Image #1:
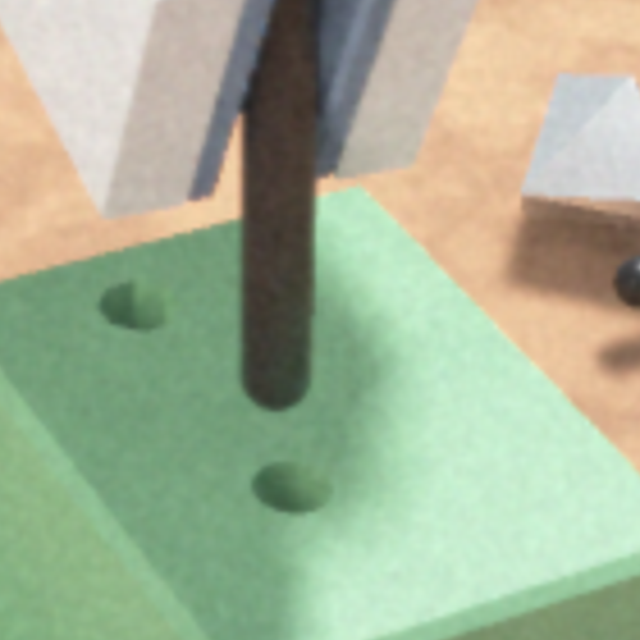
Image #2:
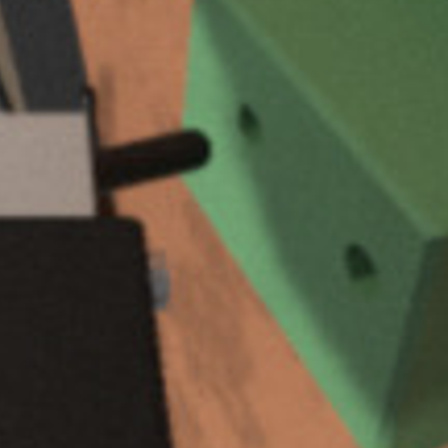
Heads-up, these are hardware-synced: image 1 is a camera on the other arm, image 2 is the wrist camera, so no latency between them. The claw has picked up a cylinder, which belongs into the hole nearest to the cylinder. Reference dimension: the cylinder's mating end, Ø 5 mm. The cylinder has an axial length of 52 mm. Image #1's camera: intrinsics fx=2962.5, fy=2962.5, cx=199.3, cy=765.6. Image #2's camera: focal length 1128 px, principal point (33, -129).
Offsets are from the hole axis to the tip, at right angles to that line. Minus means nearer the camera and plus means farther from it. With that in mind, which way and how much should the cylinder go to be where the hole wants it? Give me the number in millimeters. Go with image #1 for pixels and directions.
-1 mm
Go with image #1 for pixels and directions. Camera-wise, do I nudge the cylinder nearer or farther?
nearer
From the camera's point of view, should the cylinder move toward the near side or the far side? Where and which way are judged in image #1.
Toward the near side.
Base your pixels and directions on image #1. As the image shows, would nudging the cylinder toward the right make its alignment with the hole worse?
No
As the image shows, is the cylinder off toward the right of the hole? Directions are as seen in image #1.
No
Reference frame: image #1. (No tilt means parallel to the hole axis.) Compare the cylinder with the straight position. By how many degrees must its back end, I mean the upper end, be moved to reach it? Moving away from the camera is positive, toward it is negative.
+2.2°
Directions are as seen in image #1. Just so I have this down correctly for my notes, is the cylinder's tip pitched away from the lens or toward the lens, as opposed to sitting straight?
Away
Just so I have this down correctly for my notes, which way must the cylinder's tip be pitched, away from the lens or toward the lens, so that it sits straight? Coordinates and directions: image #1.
Toward
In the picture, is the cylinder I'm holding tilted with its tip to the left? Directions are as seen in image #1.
No
